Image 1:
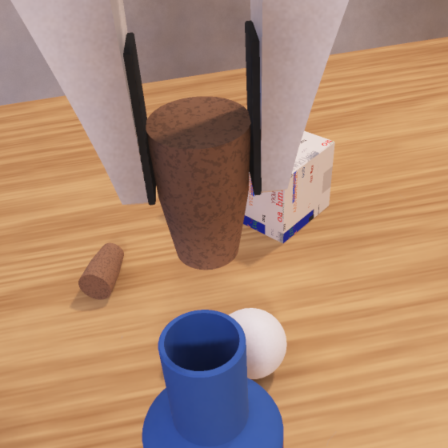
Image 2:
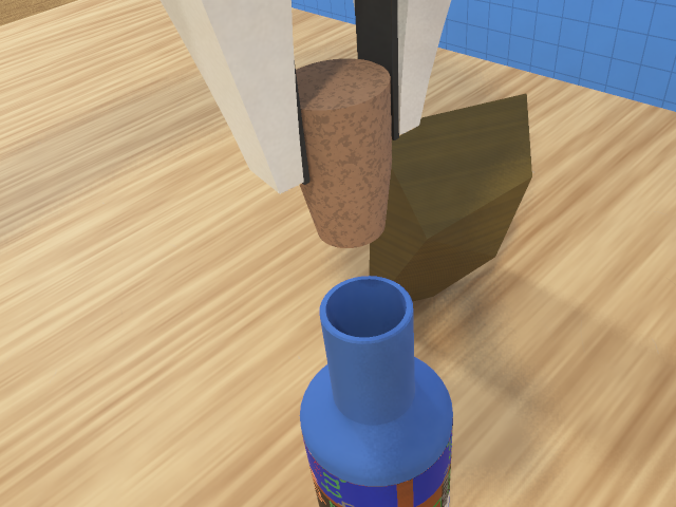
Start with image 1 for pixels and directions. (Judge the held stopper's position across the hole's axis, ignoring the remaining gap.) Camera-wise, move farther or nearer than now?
Nearer
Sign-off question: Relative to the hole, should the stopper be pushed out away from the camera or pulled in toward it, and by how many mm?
In toward the camera, 2 mm
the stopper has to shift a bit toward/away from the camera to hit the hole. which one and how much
toward, 2 mm
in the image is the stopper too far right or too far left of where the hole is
too far right
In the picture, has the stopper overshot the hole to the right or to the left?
It has overshot to the right.
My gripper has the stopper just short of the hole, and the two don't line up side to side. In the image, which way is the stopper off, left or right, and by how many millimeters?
Right, 3 mm
